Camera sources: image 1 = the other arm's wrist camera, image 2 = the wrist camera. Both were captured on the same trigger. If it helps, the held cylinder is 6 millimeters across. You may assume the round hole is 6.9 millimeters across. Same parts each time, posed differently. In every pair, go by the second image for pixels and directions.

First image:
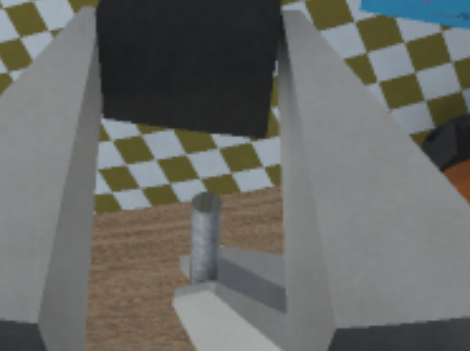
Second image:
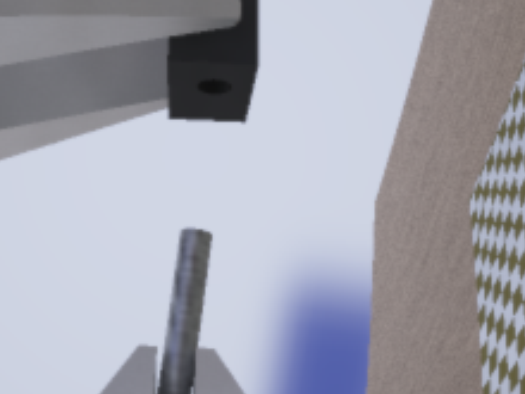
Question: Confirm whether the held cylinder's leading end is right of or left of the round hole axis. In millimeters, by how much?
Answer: 2.5 mm left

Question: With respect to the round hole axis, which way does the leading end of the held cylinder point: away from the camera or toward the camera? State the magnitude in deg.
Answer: 1.0 deg away

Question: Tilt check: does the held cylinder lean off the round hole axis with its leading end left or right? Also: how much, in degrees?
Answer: 5.4 deg right

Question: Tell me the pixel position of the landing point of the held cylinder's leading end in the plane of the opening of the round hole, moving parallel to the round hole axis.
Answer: (201, 85)

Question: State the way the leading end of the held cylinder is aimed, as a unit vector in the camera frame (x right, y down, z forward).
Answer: [0.13, -0.92, 0.36]

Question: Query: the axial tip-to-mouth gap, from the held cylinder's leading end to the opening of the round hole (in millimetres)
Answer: 30.1

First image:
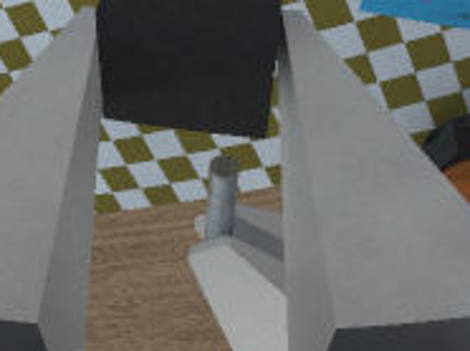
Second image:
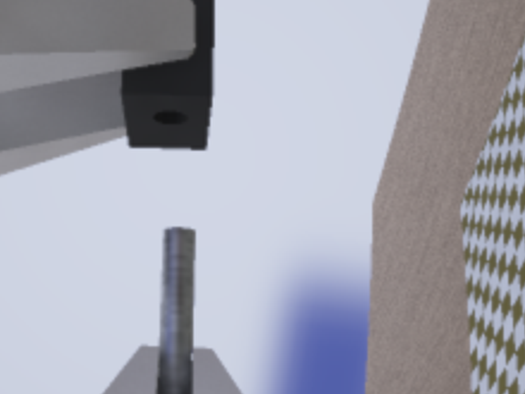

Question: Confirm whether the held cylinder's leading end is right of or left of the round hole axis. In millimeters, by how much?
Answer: 2.6 mm right

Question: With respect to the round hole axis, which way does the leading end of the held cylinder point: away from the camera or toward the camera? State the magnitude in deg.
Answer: 0.2 deg toward

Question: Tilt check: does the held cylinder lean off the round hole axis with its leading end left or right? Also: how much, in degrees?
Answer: 0.4 deg left

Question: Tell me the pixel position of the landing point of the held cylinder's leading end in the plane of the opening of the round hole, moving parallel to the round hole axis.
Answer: (184, 112)

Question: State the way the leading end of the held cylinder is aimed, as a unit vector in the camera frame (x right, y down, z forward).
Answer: [0.02, -0.94, 0.34]

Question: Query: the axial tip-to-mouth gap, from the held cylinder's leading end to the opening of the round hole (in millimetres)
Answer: 23.8

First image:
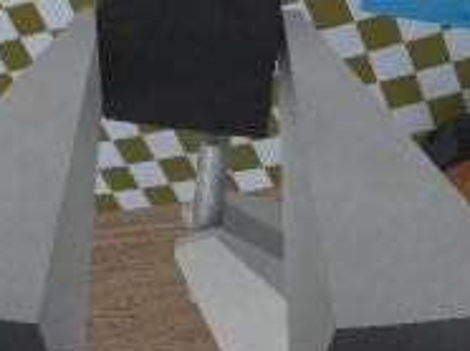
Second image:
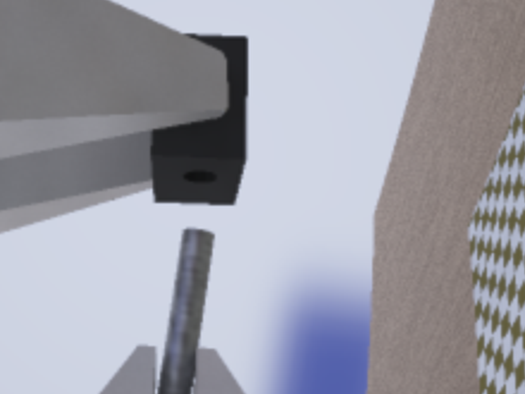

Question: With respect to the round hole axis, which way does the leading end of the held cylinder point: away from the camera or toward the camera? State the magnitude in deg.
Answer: 0.7 deg toward

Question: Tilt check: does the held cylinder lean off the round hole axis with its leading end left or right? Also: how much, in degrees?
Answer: 6.3 deg right

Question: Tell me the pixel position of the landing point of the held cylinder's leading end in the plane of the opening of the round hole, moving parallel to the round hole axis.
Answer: (200, 174)

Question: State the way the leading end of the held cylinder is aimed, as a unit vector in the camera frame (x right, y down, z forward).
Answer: [0.14, -0.93, 0.35]

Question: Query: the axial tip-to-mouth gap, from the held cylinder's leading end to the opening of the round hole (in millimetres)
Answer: 11.4

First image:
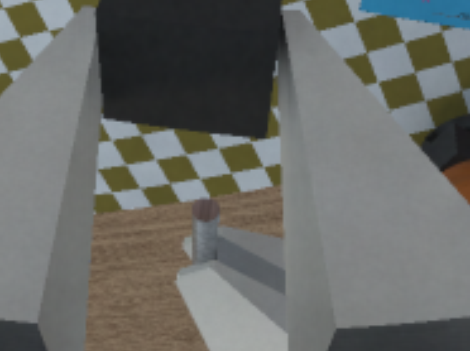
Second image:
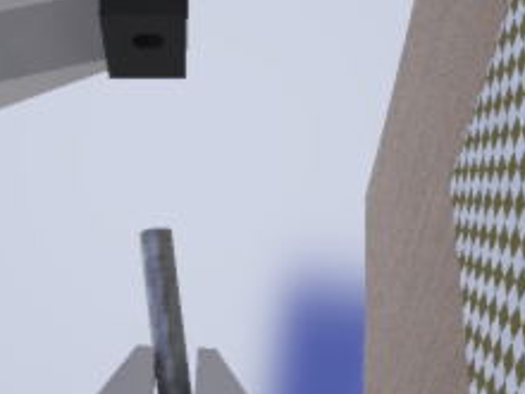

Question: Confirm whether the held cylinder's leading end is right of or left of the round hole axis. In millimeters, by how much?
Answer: 2.2 mm right

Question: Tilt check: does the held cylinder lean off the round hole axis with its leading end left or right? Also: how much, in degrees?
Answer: 7.1 deg left

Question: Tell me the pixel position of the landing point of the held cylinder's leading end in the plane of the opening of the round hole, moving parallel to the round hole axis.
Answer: (159, 41)

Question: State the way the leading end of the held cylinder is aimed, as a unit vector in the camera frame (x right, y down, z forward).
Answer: [-0.12, -0.93, 0.34]

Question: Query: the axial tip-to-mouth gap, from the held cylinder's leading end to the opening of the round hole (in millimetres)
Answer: 39.6

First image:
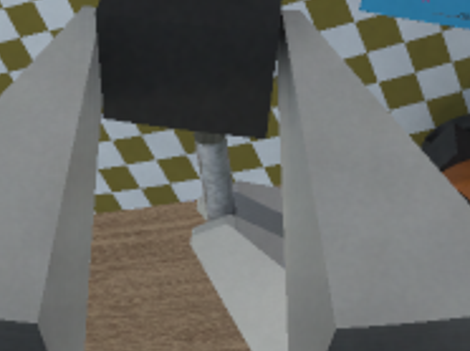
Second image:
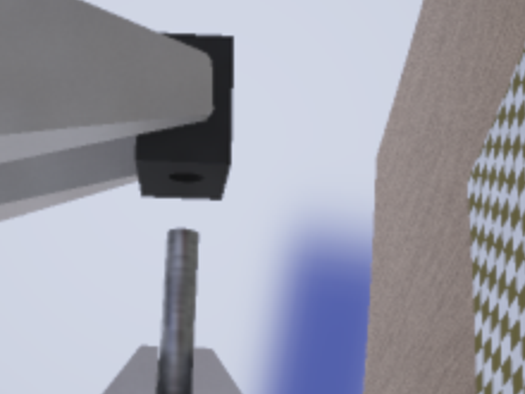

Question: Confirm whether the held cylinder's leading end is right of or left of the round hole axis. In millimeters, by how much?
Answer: 0.2 mm left

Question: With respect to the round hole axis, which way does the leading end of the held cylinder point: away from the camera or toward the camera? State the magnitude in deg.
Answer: 7.6 deg away

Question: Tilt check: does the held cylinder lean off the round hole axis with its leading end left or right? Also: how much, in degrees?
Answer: 0.7 deg right

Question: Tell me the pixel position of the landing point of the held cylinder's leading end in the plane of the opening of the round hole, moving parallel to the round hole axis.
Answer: (185, 177)

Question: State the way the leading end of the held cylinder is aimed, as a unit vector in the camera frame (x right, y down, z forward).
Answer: [0.04, -0.91, 0.41]

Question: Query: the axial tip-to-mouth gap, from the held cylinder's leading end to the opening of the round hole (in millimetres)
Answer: 10.8

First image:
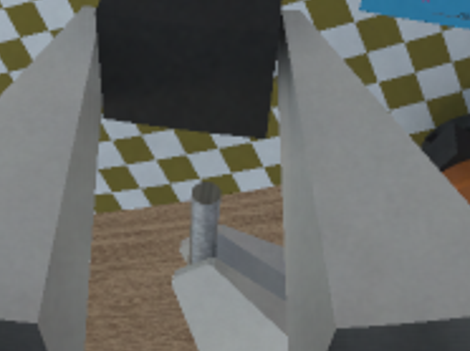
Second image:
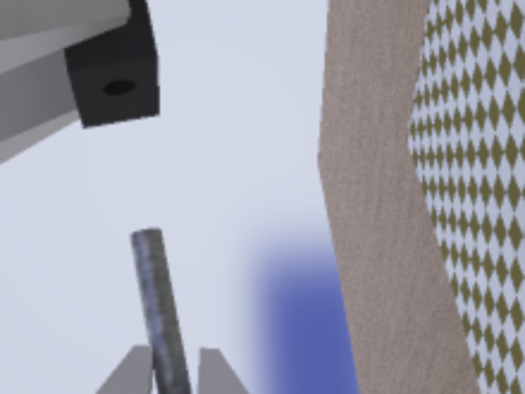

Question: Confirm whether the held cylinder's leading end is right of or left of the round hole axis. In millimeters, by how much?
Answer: 0.2 mm left

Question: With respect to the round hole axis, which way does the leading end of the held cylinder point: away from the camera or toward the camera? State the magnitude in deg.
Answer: 0.2 deg toward

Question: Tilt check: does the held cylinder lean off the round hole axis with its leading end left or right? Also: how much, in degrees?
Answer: 0.7 deg right

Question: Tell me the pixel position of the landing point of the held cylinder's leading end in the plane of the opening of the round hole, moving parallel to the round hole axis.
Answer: (118, 87)

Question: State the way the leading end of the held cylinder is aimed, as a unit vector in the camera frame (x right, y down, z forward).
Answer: [-0.19, -0.92, 0.33]

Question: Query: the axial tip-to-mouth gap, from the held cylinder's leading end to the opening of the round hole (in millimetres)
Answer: 29.9
